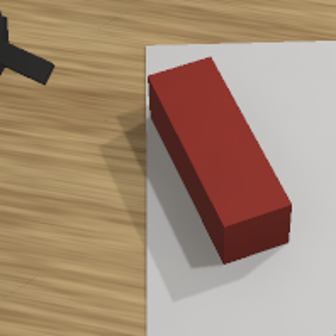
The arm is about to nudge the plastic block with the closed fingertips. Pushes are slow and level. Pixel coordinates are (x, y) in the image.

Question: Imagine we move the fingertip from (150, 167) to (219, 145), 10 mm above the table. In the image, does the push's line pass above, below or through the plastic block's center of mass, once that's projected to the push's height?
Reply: Above it

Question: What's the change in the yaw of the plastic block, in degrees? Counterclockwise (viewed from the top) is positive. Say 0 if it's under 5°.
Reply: -27
